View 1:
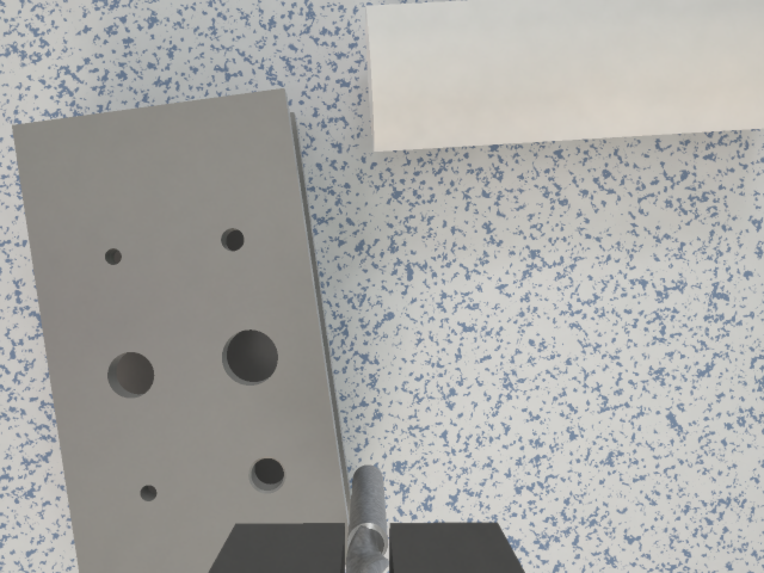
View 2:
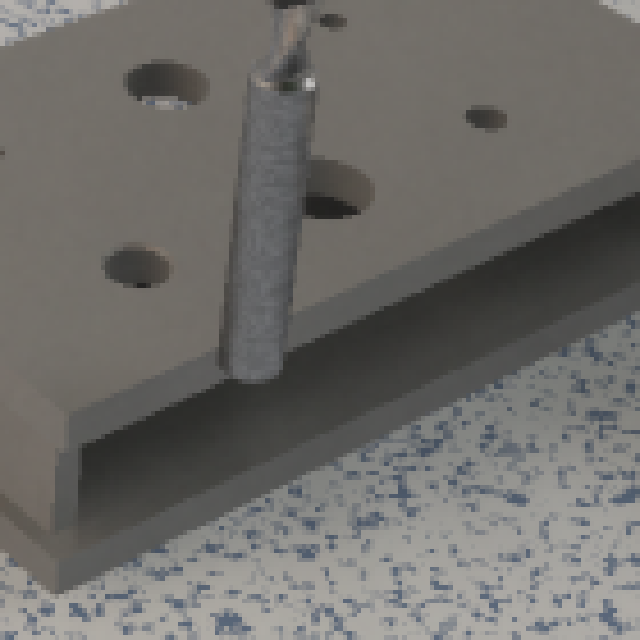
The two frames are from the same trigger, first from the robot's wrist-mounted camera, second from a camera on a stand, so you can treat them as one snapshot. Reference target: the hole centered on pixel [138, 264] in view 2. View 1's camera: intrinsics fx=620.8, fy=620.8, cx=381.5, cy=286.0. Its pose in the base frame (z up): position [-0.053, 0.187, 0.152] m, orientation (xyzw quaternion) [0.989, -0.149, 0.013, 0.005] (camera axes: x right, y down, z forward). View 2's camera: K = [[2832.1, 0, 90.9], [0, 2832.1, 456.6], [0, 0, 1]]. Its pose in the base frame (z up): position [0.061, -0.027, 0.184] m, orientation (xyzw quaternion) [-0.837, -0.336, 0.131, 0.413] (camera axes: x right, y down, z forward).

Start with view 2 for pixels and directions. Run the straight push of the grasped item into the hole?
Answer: No. Shift the grasped item 11.7 mm left and 17.3 mm to the far side. Then push it straight in.
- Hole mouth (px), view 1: [267, 475]
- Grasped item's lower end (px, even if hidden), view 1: [367, 479]
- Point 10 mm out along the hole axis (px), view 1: [259, 491]
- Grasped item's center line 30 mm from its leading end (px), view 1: [367, 538]
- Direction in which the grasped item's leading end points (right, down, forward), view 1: [-0.02, 0.00, 1.00]
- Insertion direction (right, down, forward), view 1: [-0.03, -0.01, 1.00]
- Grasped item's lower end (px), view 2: [249, 367]
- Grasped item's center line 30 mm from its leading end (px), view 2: [281, 92]
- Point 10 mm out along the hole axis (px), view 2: [145, 180]
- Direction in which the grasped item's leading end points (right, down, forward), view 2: [-0.06, 0.78, 0.62]
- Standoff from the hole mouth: 1.6 mm
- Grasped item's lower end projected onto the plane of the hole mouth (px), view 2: [248, 380]
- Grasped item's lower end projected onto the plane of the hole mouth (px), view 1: [367, 476]

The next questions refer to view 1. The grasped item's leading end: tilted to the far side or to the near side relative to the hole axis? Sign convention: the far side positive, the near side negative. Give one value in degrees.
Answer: 0
